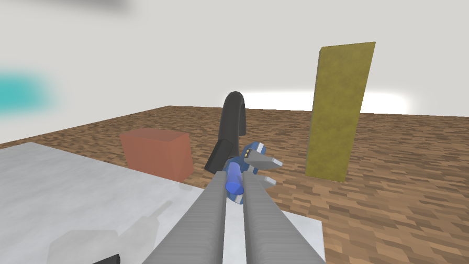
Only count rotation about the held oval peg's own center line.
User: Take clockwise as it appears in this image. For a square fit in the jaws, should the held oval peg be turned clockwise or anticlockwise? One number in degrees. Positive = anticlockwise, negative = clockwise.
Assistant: 20

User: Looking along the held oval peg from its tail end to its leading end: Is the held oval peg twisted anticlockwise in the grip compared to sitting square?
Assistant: No

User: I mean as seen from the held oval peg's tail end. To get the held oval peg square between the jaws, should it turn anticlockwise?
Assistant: Yes

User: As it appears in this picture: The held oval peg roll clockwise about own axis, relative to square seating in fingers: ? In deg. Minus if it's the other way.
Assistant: 20
